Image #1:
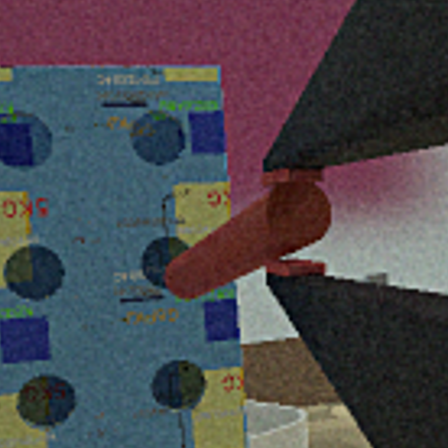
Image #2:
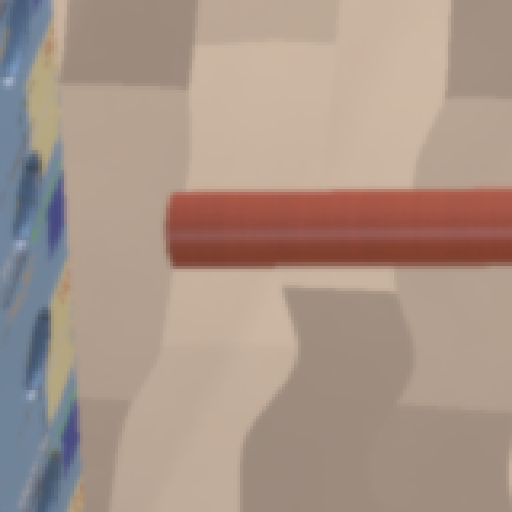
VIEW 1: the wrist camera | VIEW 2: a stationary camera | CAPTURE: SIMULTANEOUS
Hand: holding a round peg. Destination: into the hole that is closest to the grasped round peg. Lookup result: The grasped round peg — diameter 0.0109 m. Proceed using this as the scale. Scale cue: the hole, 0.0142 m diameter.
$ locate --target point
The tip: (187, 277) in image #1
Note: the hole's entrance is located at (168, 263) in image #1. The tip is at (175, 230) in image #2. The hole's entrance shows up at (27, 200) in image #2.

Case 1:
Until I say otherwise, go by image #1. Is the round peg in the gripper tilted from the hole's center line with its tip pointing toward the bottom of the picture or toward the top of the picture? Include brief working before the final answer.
Tip at (187, 277)
50 mm back along its center line: (241, 246)
If it were straight, that would be at (223, 291)
The difference has a component of 44.9 px toward the top of the picture
At about 5.19 px/mm, that's 44.9 / 5.19 = 8.7 mm
Its back end leans asin(8.7 / 50) = 10° that way, so its tip points toward the bottom of the picture
Answer: Down

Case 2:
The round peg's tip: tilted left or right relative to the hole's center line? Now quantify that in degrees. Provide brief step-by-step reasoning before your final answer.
Tip at (187, 277)
50 mm back along its center line: (241, 246)
If it were straight, that would be at (223, 291)
The difference has a component of 19.5 px right
At about 5.2 px/mm, that's 19.5 / 5.2 = 3.8 mm
Its back end leans asin(3.8 / 50) = 4° that way, so its tip points left
Answer: 4 deg left

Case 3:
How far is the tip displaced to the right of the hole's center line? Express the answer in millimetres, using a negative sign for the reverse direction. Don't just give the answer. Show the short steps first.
Tip at (187, 277), hole at (168, 263)
Gap along the axis ≈ 21.0 mm
Pushed straight in, it lands at (176, 273)
Its miss has a component of 7.2 px right
Scale that way ≈ 3.87 px/mm
Offset = 7.2 / 3.87 = 1.9 mm
Answer: 1.9

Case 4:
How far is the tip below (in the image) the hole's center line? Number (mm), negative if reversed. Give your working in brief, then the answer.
Tip at (187, 277), hole at (168, 263)
Gap along the axis ≈ 21.0 mm
Pushed straight in, it lands at (176, 273)
Its miss has a component of 10.2 px toward the bottom of the picture
Scale that way ≈ 3.77 px/mm
Offset = 10.2 / 3.77 = 2.7 mm
Answer: 2.7

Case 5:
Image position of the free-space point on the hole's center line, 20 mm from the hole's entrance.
(178, 266)

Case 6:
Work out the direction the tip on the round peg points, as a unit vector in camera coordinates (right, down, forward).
[-0.43, 0.11, 0.89]

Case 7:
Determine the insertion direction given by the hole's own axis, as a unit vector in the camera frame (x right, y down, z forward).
[-0.37, -0.06, 0.93]

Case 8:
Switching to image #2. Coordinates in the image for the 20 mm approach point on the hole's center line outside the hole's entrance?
(165, 224)

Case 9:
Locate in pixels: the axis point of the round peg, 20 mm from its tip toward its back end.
(313, 228)

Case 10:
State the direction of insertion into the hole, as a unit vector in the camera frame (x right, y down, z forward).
[-0.98, -0.17, 0.14]

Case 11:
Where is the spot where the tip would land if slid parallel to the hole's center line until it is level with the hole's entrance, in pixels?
(31, 205)

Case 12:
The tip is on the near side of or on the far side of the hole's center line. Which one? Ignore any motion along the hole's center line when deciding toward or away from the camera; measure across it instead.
Far side

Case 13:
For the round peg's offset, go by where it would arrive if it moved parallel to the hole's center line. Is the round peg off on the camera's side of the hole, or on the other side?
the other side
